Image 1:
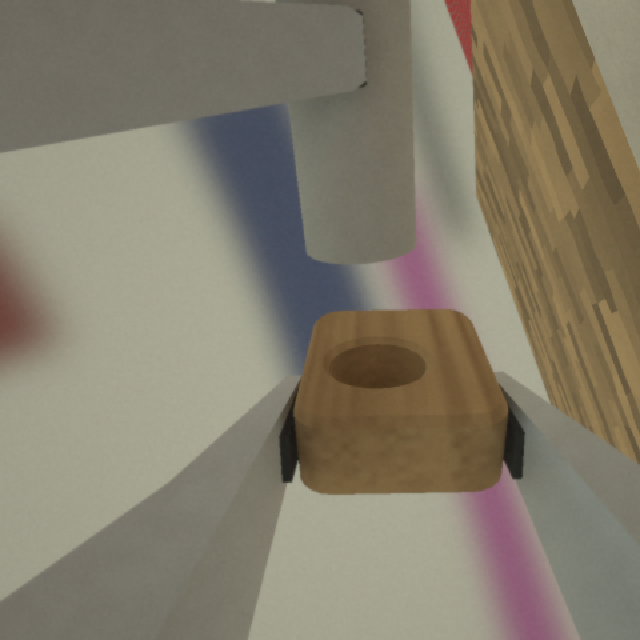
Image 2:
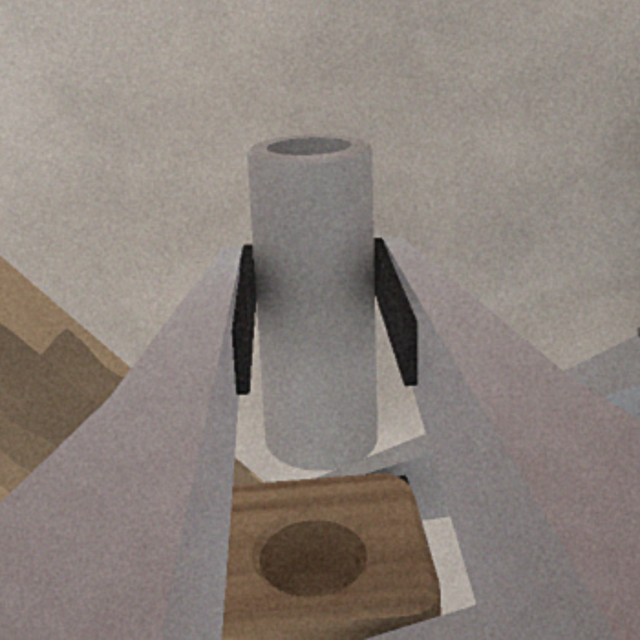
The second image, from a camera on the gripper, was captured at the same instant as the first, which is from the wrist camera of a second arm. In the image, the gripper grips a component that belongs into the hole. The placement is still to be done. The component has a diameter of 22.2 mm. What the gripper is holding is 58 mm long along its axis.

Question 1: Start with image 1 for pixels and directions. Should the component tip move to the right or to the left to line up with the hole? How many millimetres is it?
Right, 3 mm
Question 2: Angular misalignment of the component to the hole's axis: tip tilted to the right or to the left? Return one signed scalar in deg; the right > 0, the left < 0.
3
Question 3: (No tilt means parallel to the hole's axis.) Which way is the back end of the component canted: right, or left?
It's canted left.
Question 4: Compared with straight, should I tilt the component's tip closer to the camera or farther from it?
Closer to the camera.
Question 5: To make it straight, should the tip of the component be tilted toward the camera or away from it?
The tip should be tilted 2° toward the camera.
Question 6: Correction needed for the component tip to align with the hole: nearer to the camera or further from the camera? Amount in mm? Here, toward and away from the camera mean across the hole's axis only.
Further, 4 mm
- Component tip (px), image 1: (361, 245)
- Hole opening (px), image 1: (377, 360)
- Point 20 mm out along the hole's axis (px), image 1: (376, 277)
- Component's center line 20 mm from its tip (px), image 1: (353, 141)
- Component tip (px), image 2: (321, 434)
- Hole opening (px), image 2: (312, 549)
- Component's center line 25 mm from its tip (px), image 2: (316, 318)
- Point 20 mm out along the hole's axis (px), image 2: (305, 464)
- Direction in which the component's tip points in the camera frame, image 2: [0.05, 0.97, 0.25]
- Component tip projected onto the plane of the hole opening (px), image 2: (330, 558)
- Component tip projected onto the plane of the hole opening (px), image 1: (365, 367)
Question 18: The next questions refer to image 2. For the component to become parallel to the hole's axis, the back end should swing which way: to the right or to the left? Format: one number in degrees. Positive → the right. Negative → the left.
-2
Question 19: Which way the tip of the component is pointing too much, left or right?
It points too much to the left.
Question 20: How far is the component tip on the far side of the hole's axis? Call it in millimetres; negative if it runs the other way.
-3
